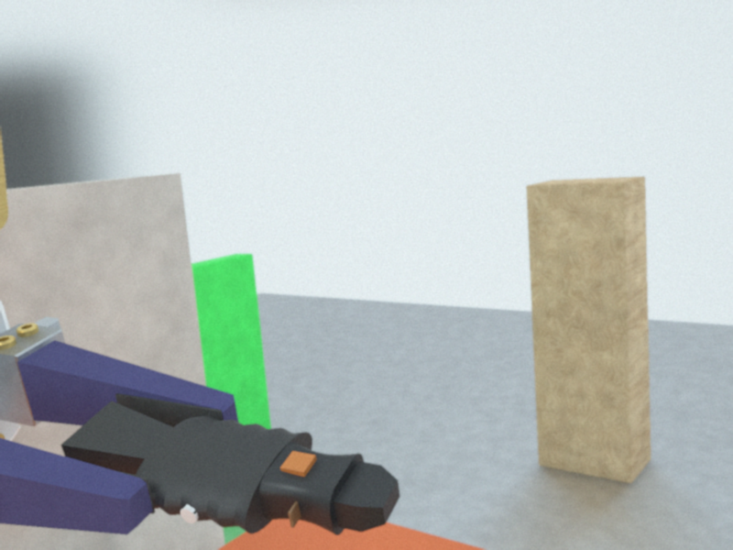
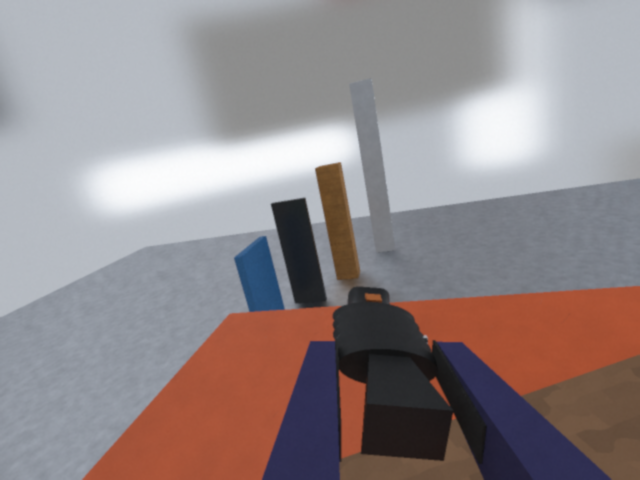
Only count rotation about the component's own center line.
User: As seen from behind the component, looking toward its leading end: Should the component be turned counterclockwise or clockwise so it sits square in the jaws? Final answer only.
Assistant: counterclockwise

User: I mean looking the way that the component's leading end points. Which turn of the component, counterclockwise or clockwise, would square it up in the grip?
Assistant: counterclockwise
